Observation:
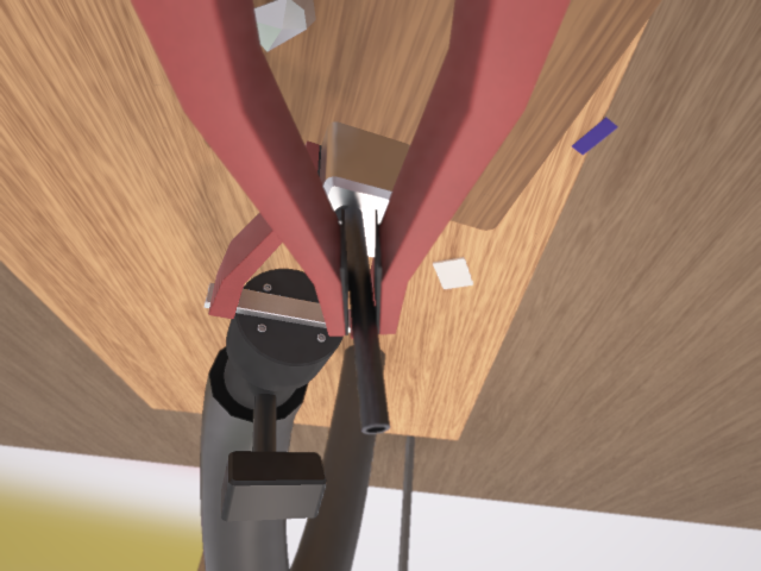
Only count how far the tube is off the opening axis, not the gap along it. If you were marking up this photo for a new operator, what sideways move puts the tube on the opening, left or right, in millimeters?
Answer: Left, 2.0 mm
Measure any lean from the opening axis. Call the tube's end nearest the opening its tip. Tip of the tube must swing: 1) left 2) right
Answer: 2
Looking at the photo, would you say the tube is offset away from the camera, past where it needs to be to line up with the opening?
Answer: No
